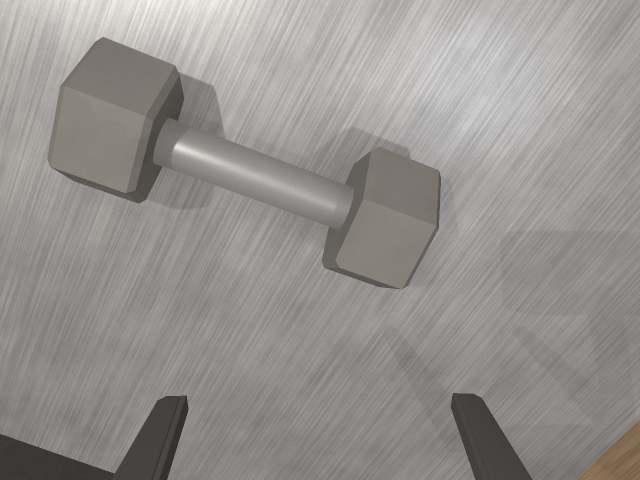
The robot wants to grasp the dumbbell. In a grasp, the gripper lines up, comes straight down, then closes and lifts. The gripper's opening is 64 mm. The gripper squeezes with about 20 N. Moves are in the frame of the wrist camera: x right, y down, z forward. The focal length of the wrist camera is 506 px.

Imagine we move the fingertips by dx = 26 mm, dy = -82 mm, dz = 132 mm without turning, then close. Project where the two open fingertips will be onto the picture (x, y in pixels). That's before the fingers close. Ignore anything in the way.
[307, 155] and [434, 154]

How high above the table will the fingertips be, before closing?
36 mm

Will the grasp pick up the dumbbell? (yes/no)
no

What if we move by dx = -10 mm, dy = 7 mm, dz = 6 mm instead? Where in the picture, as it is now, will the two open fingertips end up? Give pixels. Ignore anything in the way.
[155, 421] and [407, 419]

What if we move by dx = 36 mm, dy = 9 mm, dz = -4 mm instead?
[336, 443] and [606, 440]

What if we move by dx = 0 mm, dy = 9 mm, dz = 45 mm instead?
[223, 387] and [416, 385]
